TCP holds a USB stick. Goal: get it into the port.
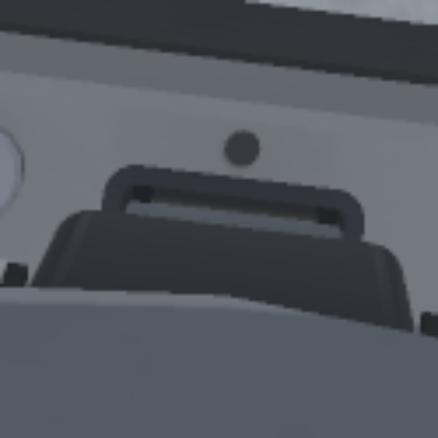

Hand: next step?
It's lined up and straight, so guide it straight in.
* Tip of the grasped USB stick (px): [229, 252]
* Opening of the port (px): [229, 242]
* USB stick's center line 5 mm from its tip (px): [227, 273]
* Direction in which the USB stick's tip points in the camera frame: [-0.06, 0.00, 1.00]
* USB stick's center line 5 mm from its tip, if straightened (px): [226, 273]
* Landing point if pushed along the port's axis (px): [231, 242]
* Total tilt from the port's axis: 0 deg
